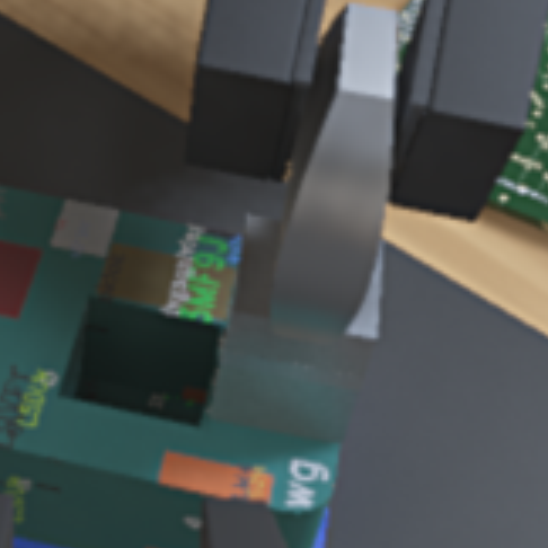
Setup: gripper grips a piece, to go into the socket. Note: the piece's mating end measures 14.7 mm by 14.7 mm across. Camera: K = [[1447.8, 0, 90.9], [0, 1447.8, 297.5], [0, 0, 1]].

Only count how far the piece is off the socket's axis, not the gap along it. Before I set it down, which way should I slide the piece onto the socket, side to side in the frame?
Left
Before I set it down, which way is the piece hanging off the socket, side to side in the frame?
Right
